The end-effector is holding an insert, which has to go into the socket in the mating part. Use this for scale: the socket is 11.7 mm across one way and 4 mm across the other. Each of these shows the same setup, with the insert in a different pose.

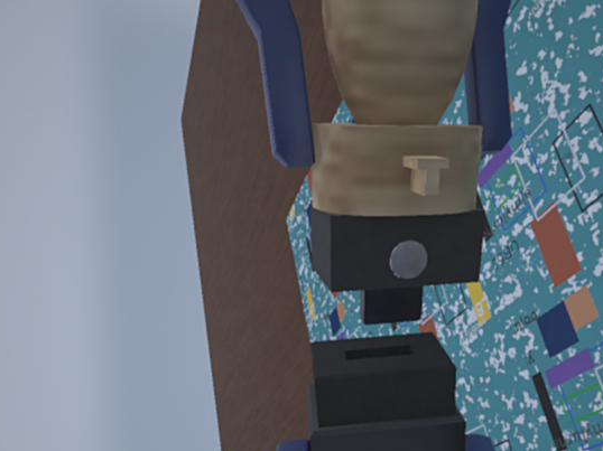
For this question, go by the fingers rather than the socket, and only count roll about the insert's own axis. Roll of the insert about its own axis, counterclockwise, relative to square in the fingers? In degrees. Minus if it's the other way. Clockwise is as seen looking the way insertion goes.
0.0
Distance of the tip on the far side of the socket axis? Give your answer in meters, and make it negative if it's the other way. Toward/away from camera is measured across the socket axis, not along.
0.001
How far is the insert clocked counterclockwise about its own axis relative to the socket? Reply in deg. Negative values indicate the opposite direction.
8.2
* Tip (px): [390, 320]
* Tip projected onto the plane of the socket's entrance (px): [391, 349]

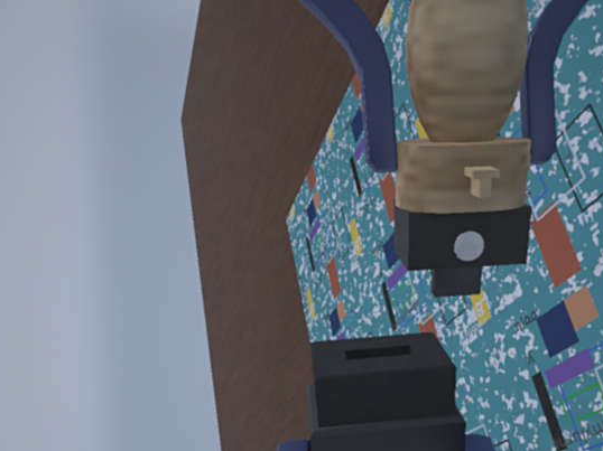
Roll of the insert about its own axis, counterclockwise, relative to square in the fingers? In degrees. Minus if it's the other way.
0.0
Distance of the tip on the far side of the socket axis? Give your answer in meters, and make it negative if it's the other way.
0.028
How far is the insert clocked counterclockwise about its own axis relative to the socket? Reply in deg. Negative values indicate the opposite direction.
0.0
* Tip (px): [455, 294]
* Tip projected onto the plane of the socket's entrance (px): [455, 300]

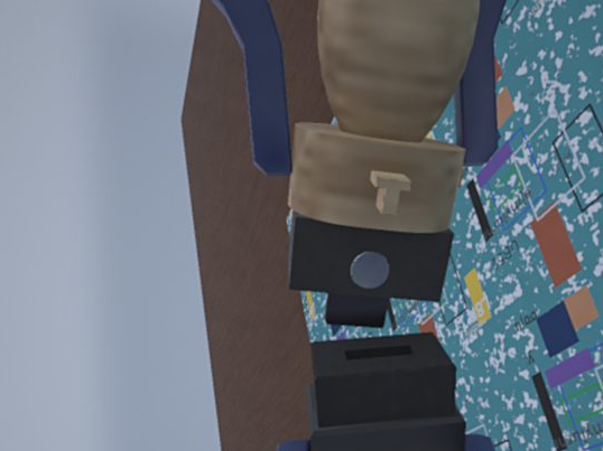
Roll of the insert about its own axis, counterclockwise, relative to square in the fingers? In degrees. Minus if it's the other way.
-0.3
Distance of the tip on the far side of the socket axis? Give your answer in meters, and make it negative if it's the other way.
0.003
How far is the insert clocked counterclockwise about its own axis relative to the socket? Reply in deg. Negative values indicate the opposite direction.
0.0
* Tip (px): [354, 323]
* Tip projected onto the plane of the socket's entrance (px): [355, 346]

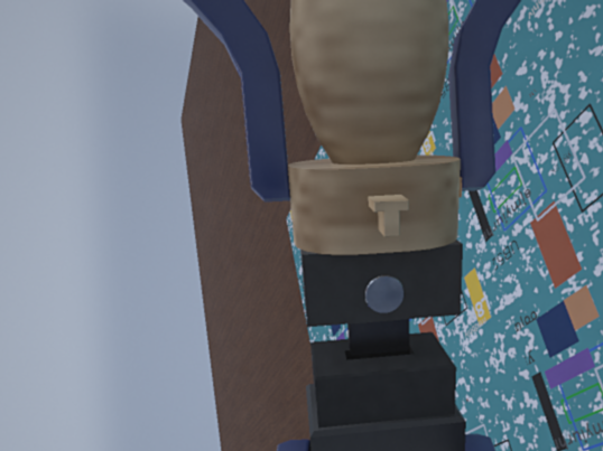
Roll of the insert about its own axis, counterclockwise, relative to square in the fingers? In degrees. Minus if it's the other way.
0.0
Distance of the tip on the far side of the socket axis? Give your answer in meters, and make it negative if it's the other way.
0.000
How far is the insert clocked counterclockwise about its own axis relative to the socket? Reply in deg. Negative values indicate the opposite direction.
0.0
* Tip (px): [379, 350]
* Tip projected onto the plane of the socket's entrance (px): [379, 352]

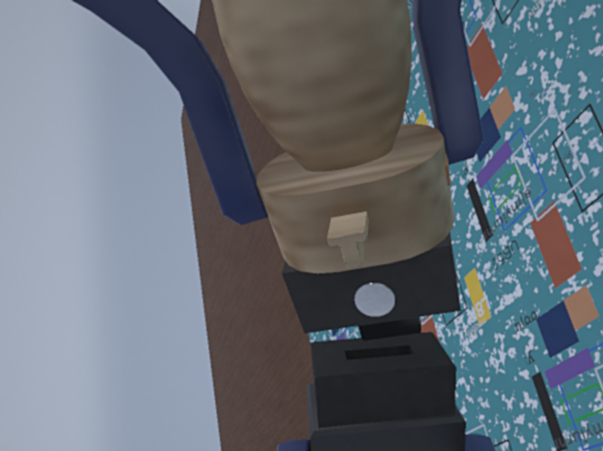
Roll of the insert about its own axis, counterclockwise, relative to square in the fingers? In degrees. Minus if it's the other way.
-13.0
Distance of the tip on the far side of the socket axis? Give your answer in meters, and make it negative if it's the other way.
0.000
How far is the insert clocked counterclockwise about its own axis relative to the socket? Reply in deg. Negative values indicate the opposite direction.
-13.0
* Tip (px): [392, 332]
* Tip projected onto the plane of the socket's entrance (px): [392, 352]

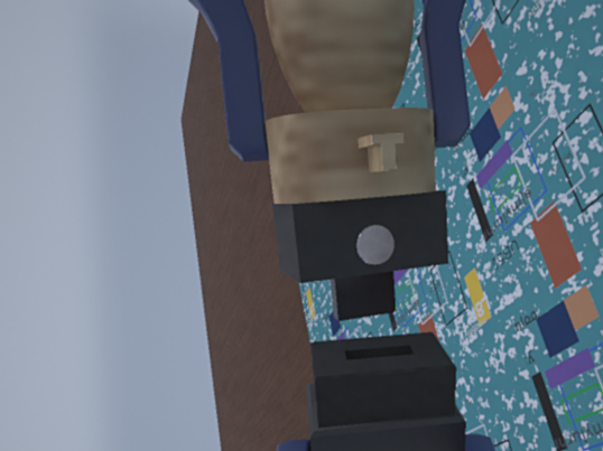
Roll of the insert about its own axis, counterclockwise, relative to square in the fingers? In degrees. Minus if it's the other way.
12.3
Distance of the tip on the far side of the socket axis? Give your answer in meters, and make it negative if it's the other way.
0.000
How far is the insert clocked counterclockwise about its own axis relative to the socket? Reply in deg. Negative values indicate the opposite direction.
12.3
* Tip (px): [365, 315]
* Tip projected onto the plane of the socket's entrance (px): [366, 353]

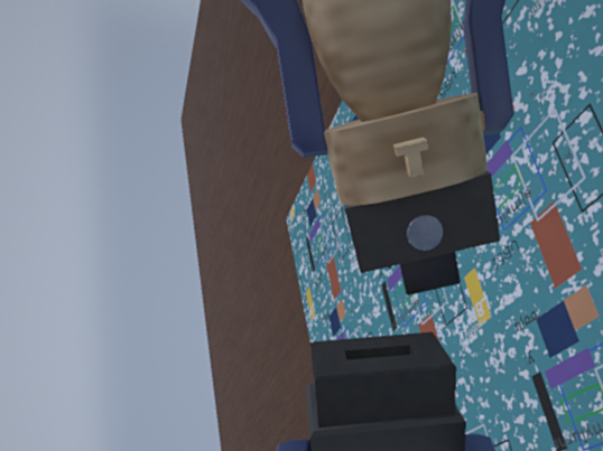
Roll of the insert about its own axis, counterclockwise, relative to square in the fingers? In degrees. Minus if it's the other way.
-6.8
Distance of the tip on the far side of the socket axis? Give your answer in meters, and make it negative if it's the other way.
0.012
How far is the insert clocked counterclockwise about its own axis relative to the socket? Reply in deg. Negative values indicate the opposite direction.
-6.8
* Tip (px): [432, 287]
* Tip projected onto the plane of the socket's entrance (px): [432, 325]

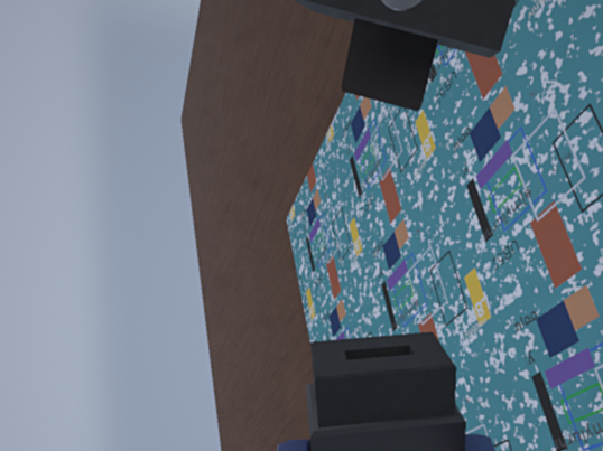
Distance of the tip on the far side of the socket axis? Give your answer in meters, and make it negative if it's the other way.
-0.012
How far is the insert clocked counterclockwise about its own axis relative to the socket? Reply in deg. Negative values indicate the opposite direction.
-14.8
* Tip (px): [380, 101]
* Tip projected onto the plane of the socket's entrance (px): [387, 383]
